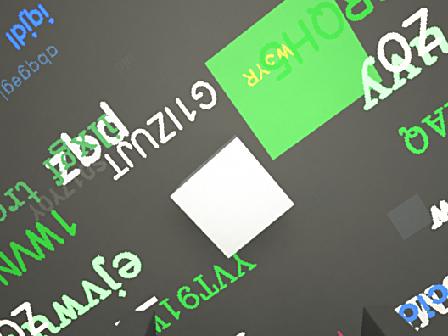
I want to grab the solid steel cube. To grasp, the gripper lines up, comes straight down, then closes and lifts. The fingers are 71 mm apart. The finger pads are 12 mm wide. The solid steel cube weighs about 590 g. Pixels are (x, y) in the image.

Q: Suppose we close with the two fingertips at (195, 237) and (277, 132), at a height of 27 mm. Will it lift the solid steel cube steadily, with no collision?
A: Yes.
